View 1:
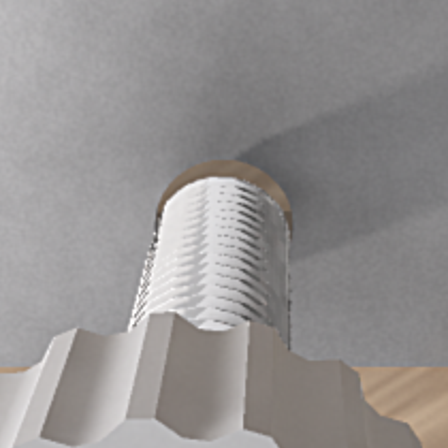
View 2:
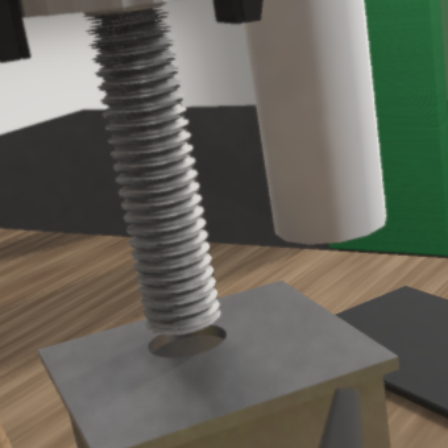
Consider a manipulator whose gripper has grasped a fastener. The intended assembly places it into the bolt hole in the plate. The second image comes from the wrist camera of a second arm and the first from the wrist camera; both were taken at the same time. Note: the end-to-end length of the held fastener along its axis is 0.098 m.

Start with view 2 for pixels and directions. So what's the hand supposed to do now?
It's lined up and straight, so guide it straight in.
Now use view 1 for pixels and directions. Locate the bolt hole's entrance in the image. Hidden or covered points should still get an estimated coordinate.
[224, 225]
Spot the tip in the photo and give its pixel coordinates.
[222, 238]
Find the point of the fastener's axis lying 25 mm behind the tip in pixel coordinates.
[213, 309]
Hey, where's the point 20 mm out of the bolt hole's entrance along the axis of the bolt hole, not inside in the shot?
[217, 277]
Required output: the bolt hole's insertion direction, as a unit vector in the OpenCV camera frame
[0.01, -0.22, 0.98]
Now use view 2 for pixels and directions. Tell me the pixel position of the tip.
[183, 320]
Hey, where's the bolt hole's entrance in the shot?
[187, 340]
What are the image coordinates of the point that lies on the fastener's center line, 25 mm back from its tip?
[166, 228]
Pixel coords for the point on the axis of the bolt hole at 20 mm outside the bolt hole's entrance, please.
[174, 268]
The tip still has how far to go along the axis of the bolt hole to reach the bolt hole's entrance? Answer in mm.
6 mm
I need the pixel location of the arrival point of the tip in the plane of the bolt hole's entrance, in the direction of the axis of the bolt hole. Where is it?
[187, 340]
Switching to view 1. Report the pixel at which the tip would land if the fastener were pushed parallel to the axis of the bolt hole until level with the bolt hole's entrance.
[223, 224]
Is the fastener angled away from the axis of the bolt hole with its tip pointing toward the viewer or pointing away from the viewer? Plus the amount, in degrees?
0°
